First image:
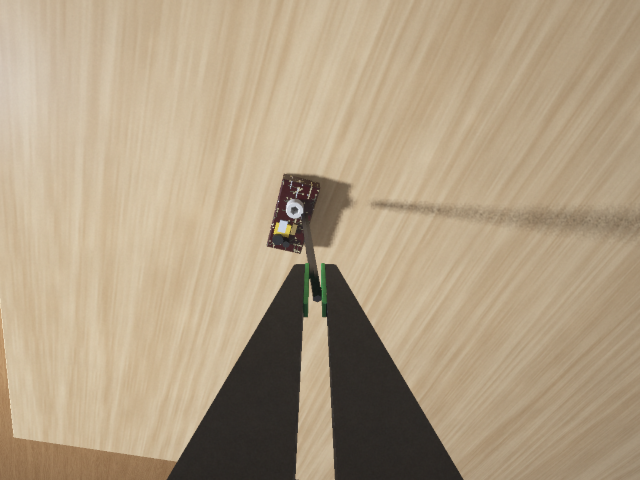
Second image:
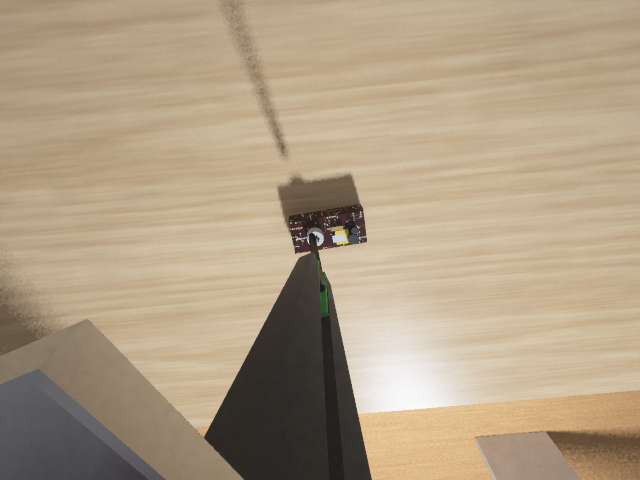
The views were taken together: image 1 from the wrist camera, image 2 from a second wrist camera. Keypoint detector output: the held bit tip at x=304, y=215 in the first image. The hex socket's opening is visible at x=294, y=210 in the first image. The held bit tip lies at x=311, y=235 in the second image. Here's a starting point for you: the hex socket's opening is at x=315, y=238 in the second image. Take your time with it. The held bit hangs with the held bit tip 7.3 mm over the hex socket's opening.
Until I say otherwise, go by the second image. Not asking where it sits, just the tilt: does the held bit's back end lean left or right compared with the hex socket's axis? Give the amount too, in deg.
2° right
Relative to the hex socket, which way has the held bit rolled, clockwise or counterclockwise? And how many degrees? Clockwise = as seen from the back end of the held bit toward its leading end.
Unclear from this view: probably between 11° counterclockwise and 45° counterclockwise. I'd look again from closer, or from another side.
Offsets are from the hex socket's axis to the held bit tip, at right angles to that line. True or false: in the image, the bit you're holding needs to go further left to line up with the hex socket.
False
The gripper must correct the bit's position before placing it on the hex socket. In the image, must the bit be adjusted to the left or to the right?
To the right
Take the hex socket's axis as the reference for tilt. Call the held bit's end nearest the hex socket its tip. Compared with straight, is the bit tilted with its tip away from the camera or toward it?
It's tilted with its tip away from the camera.
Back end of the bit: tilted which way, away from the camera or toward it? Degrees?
Toward the camera, 5°
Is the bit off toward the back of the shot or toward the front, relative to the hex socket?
Toward the front
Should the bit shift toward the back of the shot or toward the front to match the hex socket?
Toward the back
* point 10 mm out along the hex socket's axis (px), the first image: x=294, y=217
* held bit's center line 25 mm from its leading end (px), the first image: x=307, y=237
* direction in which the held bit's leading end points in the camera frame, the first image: [-0.11, -0.52, 0.85]
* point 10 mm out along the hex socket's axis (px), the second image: x=315, y=245
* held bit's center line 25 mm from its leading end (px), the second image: x=314, y=249
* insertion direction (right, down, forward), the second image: [-0.02, -0.37, 0.93]
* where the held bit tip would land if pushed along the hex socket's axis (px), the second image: x=311, y=231
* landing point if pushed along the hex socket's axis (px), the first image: x=304, y=210
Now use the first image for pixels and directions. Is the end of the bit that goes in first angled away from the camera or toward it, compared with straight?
toward
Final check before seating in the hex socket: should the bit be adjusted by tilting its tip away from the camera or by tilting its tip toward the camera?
It should be adjusted by tilting its tip 4° away from the camera.
